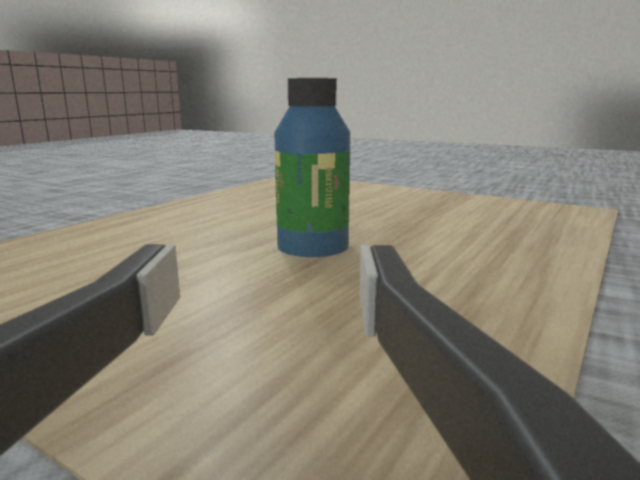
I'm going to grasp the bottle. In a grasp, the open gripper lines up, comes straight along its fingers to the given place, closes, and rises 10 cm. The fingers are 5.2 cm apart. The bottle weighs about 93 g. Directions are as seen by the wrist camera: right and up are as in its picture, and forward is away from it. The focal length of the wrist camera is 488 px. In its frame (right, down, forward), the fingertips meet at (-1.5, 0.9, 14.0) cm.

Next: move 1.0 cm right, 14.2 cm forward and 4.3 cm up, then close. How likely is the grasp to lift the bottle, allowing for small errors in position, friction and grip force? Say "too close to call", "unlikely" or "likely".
too close to call

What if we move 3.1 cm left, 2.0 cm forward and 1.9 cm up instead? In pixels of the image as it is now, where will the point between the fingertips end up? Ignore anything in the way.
(181, 211)

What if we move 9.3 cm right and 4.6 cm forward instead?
(525, 263)
